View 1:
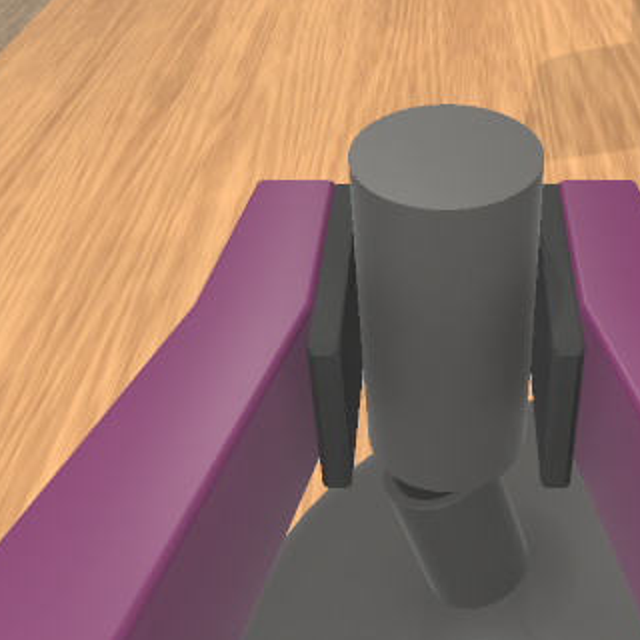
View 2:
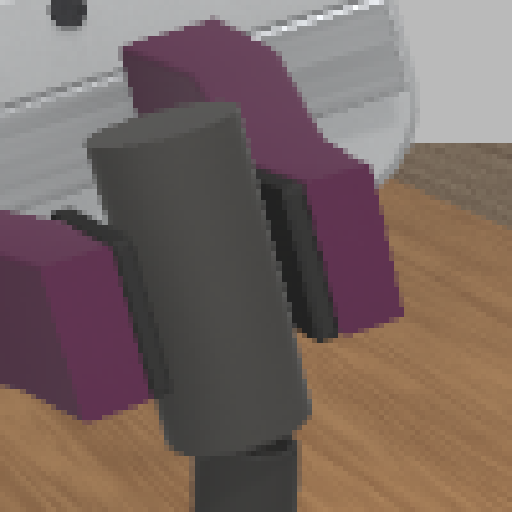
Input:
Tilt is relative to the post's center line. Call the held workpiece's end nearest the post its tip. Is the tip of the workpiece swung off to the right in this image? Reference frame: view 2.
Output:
Yes.
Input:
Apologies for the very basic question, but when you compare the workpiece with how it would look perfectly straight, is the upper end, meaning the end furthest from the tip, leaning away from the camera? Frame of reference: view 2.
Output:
No
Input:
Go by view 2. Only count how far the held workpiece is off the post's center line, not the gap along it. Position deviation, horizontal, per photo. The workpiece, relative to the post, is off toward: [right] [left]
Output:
Left
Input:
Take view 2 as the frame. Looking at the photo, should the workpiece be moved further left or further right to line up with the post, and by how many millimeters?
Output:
Further right, 0.8 mm
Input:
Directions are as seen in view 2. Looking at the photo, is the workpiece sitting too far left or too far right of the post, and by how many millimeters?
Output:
Too far left, 0.8 mm
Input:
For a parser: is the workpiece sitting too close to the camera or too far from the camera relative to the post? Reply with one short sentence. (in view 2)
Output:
It is too close to the camera.
